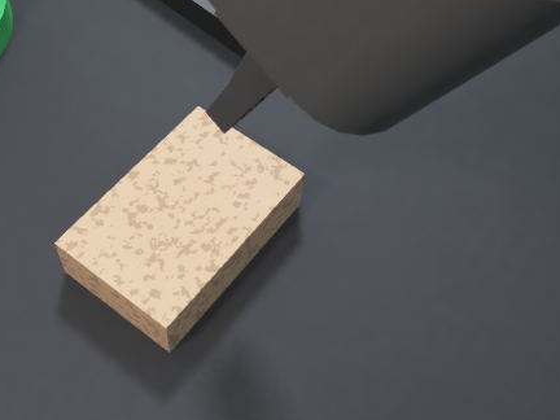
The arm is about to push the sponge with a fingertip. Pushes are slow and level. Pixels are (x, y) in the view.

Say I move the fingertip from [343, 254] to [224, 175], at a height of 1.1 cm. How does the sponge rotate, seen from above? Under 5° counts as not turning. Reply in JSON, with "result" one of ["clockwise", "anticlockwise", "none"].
{"result": "anticlockwise"}
